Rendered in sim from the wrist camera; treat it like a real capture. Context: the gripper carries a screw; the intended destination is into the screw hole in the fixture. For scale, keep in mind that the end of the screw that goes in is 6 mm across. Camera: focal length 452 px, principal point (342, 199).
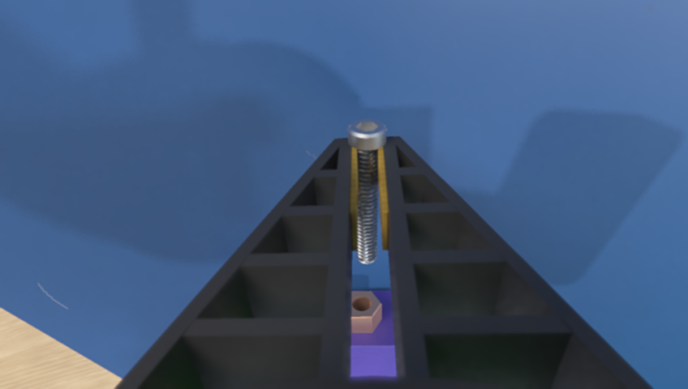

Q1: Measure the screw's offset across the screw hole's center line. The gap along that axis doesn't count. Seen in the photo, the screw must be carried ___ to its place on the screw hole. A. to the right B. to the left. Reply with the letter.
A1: B
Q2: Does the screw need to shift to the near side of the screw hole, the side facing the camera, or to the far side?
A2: far
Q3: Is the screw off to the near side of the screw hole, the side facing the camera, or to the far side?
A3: near
